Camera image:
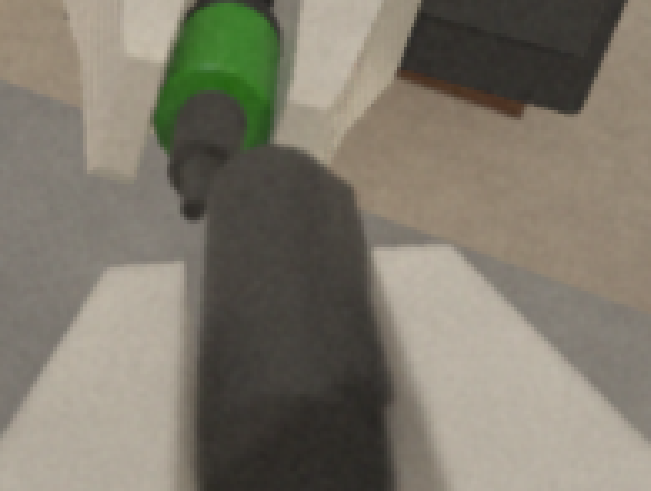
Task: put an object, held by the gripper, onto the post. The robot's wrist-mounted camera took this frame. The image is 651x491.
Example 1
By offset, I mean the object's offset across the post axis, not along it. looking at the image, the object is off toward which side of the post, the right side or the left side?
the right side
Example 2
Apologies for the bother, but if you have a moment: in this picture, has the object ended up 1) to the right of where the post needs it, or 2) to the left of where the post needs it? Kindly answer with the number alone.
1
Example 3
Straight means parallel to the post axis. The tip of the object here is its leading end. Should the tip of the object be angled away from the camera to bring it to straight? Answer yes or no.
no
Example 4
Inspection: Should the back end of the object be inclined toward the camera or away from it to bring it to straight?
The back end should be inclined 4° away from the camera.
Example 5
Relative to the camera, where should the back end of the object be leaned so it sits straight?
Away from the camera
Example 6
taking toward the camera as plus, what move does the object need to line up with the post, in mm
-2.3 mm
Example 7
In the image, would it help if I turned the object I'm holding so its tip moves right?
Yes
